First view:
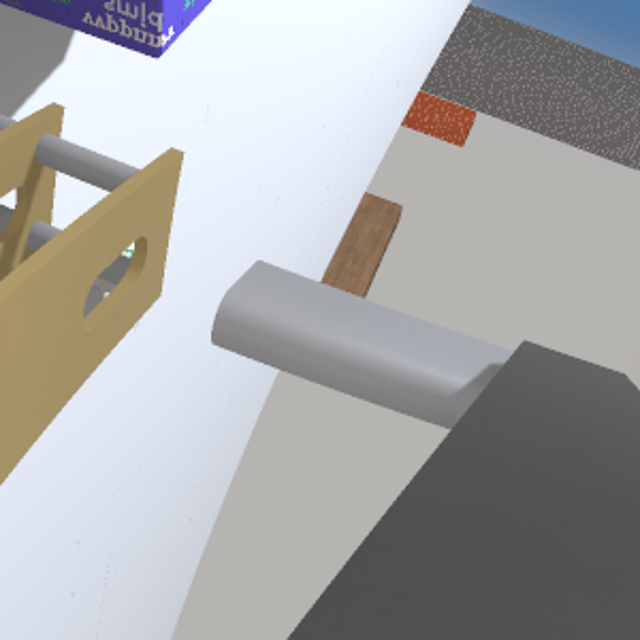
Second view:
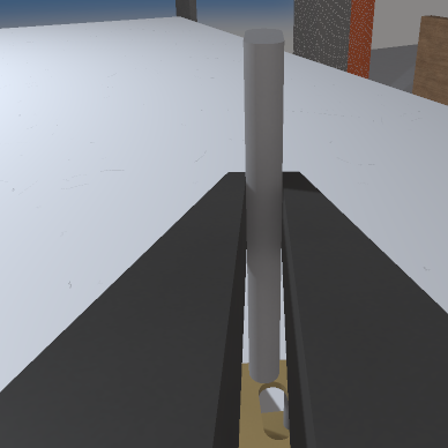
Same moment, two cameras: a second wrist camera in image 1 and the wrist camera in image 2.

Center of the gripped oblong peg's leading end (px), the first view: (237, 300)
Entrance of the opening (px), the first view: (116, 281)
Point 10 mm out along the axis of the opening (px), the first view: (174, 305)
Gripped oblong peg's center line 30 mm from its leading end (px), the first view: (429, 370)
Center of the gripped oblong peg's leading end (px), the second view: (264, 355)
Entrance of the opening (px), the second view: (275, 409)
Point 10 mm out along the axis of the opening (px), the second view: (276, 384)
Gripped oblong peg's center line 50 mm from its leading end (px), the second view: (264, 199)
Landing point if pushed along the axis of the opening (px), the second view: (264, 403)
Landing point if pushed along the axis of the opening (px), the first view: (125, 256)
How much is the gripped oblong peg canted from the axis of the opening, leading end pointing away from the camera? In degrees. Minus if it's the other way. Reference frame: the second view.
0
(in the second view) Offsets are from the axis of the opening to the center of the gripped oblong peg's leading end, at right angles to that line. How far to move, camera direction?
1.9 mm toward the camera.
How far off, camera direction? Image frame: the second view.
1.9 mm too far from the camera.
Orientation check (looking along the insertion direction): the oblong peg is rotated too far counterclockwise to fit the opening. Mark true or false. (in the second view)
False
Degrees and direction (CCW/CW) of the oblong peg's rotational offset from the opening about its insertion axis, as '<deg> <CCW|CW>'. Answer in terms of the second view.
7 CW
